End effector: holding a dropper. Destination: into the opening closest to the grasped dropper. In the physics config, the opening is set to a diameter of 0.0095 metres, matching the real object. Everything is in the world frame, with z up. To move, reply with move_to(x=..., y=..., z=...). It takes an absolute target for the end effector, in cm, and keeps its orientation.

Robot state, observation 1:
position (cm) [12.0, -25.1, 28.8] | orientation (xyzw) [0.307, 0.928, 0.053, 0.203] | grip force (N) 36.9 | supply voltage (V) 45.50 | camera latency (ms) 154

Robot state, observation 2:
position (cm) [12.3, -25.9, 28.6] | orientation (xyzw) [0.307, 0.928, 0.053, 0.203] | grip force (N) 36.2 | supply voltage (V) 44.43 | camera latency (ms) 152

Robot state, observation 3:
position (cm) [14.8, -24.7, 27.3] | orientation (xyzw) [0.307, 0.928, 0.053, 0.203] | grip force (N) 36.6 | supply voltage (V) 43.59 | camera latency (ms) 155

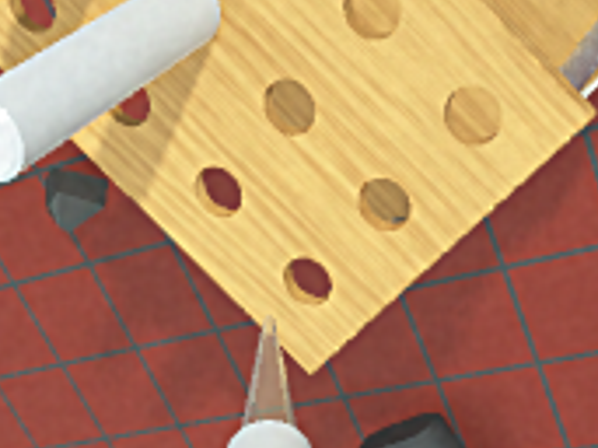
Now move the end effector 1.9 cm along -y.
move_to(x=14.8, y=-26.6, z=27.3)
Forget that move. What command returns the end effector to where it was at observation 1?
move_to(x=12.0, y=-25.1, z=28.8)
